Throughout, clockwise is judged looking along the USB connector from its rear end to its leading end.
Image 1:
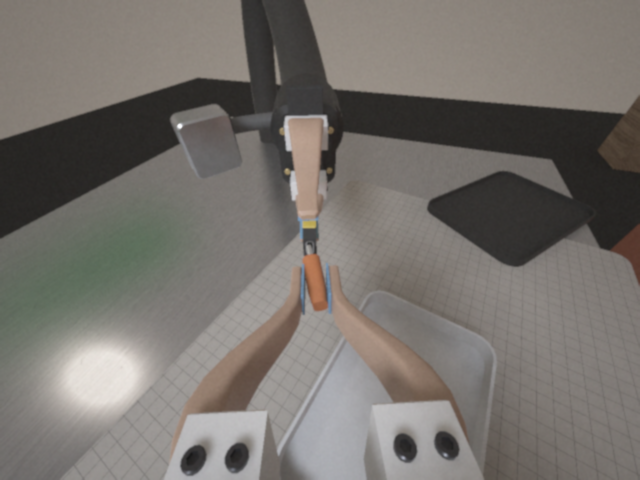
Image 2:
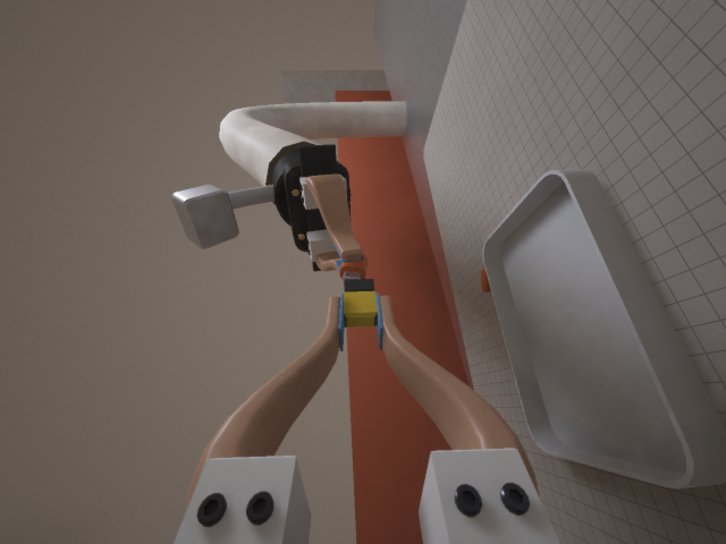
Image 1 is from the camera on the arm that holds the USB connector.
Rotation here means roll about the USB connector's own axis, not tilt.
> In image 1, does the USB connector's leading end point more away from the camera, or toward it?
away
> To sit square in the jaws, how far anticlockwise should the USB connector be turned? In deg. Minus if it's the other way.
-6
